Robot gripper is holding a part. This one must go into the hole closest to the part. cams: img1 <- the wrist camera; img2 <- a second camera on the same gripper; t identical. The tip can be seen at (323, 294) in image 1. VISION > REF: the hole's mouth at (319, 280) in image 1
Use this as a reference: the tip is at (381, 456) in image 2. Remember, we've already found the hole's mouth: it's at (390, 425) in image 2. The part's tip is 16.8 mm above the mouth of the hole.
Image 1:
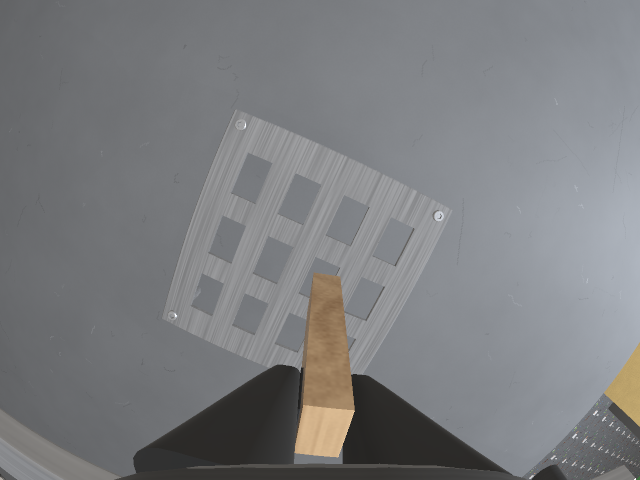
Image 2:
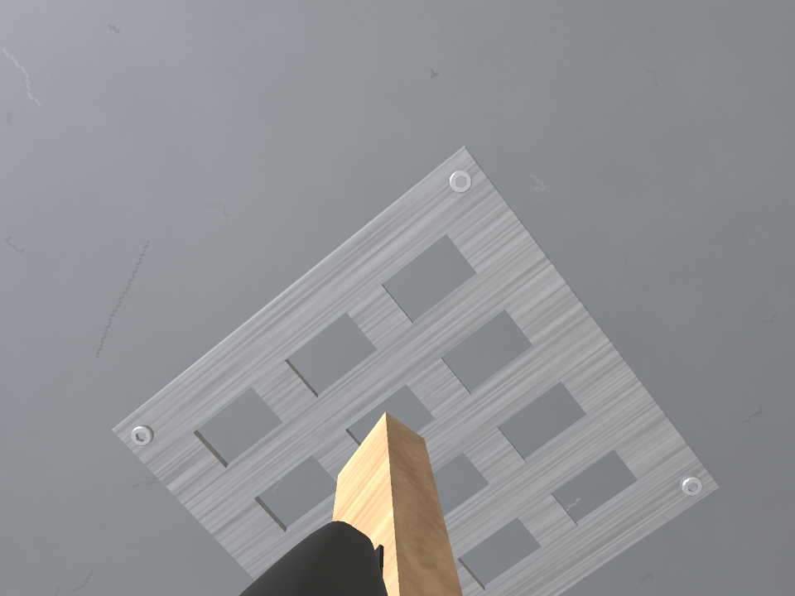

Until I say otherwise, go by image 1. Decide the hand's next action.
Tilt the part's back end 5° to the near side, pivoting on its tip. Turn it 15° clockwise, as seen from its back end. Shift the part 1.8 mm left. Then push it straight in.
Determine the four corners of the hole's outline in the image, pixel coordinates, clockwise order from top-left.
(315, 256), (340, 267), (322, 303), (298, 293)
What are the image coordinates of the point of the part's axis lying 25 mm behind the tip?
(323, 329)
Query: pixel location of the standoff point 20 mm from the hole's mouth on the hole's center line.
(318, 298)
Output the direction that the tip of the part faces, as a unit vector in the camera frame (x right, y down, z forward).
[0.01, -0.27, 0.96]
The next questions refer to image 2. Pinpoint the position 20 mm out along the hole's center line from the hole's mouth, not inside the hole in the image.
(389, 465)
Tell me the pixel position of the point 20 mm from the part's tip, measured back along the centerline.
(383, 502)
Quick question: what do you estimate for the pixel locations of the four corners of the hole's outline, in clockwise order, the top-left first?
(345, 429), (406, 383), (436, 420), (376, 465)
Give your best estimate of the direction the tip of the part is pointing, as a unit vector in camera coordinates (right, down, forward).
[-0.05, -0.13, 0.99]
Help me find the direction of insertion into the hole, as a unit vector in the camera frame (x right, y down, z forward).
[0.00, -0.20, 0.98]
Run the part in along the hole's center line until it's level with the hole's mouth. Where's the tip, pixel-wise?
(383, 423)
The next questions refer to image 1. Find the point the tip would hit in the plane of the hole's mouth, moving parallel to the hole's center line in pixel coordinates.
(323, 279)
